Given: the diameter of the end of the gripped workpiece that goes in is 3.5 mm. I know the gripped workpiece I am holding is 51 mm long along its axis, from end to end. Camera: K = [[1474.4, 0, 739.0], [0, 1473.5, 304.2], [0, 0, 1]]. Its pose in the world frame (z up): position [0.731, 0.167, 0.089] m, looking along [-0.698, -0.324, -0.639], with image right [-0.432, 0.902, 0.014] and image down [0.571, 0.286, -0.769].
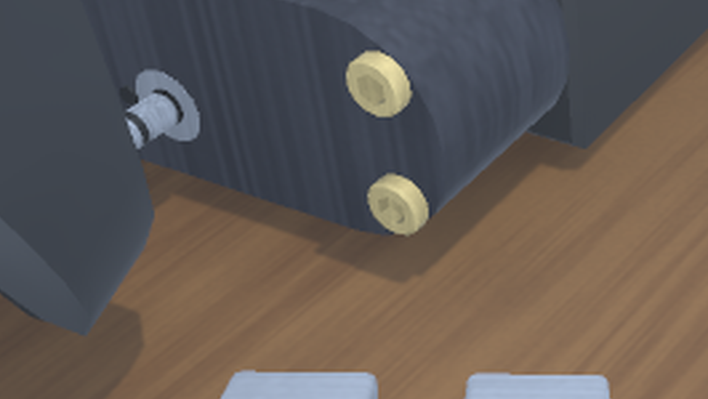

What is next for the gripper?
It's lined up and straight, so guide it straight in.
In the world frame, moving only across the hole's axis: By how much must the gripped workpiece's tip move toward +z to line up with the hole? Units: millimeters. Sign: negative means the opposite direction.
0
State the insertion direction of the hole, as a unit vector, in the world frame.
[-1.00, 0.00, 0.00]
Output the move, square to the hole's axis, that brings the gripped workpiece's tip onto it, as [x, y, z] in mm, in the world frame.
[0.0, 0.0, 0.0]
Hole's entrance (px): [167, 106]
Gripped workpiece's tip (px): [166, 106]
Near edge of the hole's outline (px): [177, 99]
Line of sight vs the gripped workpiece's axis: 56°
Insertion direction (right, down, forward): [0.43, -0.57, 0.70]
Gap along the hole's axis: 0 mm
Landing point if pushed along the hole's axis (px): [167, 106]
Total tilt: 0°
